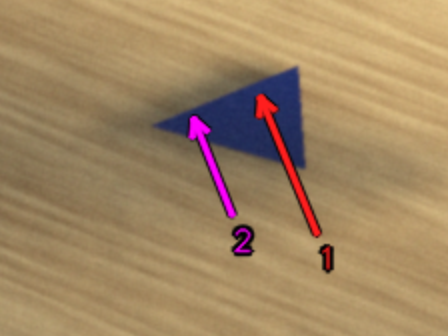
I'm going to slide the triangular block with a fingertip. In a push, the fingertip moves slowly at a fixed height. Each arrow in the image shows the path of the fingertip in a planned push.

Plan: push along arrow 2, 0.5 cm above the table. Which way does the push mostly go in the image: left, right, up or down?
up

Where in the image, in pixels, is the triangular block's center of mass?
[251, 121]

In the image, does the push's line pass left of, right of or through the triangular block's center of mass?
Left of it

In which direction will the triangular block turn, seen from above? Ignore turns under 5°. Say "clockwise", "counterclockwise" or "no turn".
clockwise
